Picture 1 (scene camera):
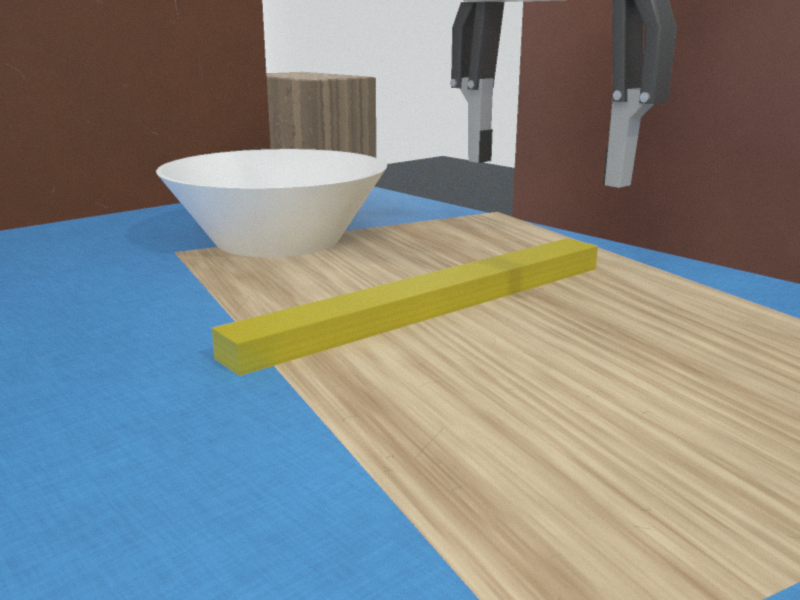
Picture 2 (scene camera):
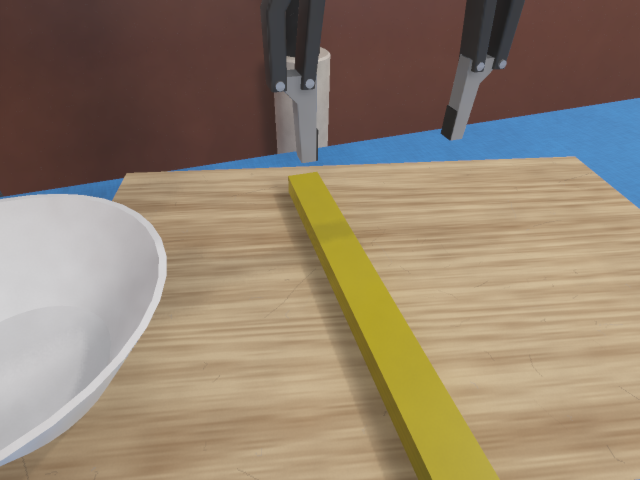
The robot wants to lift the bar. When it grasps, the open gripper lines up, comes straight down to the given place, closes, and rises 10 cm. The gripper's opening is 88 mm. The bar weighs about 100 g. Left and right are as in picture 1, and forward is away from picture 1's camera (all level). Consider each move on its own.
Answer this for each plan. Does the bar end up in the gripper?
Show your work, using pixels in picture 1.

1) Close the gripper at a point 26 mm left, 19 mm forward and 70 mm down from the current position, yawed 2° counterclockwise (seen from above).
Open fingertips: (436, 264) and (545, 297)
Their height above the table: 7 mm
Way in: clear.
The fingers overlap it by 9 mm from their tips.
Width at the pads: 25 mm
Once gripped, the pads press on it head-on.
Weight: about 100 g
Center of mass: (435, 293), 44 mm horizontally from the middle of where it's gripped
The pads can hold that.
Answer: Yes.

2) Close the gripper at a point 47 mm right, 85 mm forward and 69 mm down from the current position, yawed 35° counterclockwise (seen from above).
Open fingertips: (518, 244) and (648, 253)
Their height above the table: 8 mm
Way in: clear.
The fingers overlap it by 8 mm from their tips.
They only catch its edge, so the first finger pushes it aside.
Answer: No.

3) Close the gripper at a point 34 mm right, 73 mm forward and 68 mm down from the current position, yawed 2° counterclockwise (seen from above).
Open fingertips: (517, 240) and (624, 267)
Their height above the table: 9 mm
Way in: clear.
The fingers overlap it by 8 mm from their tips.
Width at the pads: 25 mm
Once gripped, the pads press on it head-on.
Weight: about 100 g
Center of mass: (435, 293), 125 mm horizontally from the middle of where it's gripped
The pads can hold that.
Answer: Yes.
